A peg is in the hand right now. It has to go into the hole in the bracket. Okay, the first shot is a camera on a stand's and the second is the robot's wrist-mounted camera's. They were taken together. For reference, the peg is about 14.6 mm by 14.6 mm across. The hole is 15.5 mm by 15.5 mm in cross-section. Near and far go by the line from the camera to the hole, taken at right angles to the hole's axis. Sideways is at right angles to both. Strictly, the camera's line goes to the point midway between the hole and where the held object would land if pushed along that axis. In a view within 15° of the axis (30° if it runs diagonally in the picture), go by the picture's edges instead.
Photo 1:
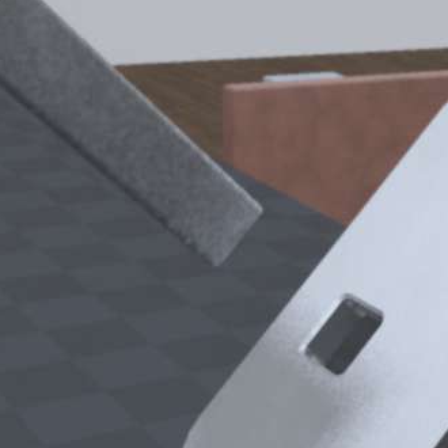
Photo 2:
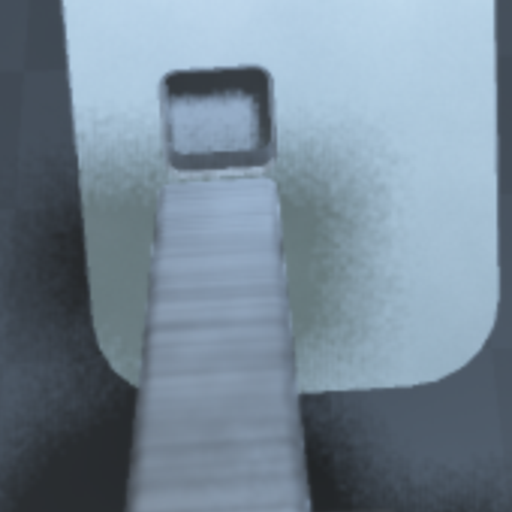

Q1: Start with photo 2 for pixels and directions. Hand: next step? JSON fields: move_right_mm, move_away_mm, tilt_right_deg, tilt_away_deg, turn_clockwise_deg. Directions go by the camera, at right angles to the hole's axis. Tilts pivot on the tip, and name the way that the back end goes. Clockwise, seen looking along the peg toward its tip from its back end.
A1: {"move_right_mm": -0.3, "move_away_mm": -0.2, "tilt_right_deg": 0, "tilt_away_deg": 0, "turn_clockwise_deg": 0}
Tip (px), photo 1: [222, 228]
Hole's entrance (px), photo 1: [341, 333]
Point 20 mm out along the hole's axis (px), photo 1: [282, 281]
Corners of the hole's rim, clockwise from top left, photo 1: [343, 293], [384, 316], [338, 376], [299, 350]
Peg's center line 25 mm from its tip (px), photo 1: [130, 146]
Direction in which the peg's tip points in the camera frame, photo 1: [0.52, 0.51, 0.69]
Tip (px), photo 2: [220, 236]
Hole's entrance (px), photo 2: [218, 122]
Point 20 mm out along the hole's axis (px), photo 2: [218, 175]
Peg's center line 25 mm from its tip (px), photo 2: [221, 340]
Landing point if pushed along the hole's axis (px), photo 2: [220, 123]
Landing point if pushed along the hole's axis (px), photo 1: [341, 334]
